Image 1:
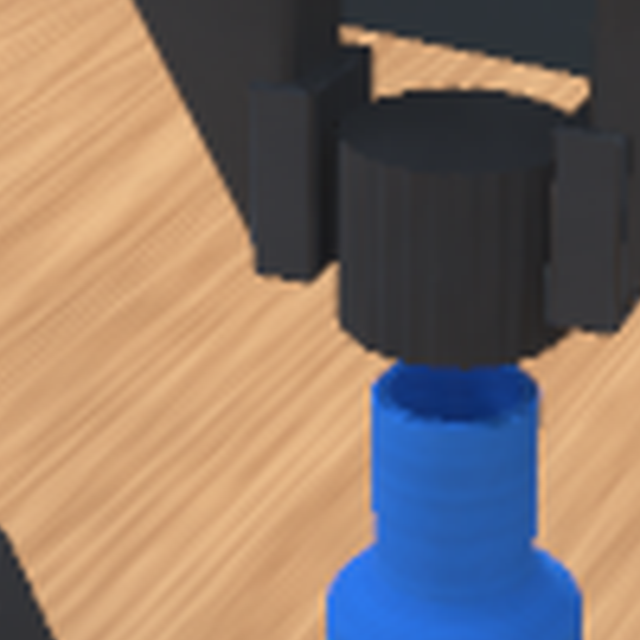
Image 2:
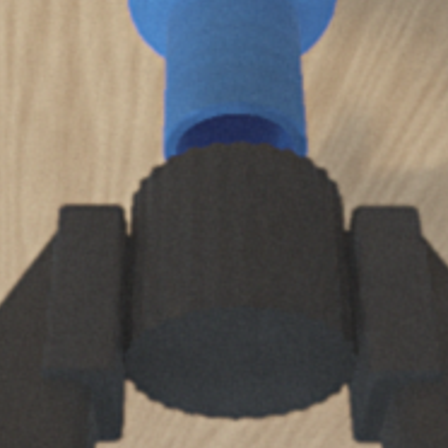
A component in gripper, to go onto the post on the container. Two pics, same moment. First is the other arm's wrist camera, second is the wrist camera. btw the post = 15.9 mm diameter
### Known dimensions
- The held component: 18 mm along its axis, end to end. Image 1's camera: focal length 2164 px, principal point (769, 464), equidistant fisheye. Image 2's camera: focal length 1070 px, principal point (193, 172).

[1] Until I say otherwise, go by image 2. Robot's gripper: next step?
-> It's lined up and straight, so guide it straight on.
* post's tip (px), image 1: (455, 388)
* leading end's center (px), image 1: (456, 315)
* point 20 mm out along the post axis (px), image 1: (459, 190)
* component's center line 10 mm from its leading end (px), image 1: (458, 215)
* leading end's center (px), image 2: (236, 209)
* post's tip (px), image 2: (235, 153)
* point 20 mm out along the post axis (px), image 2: (238, 313)
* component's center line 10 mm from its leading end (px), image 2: (238, 292)
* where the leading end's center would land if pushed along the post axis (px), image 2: (235, 153)
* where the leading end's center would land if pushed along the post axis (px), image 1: (455, 388)
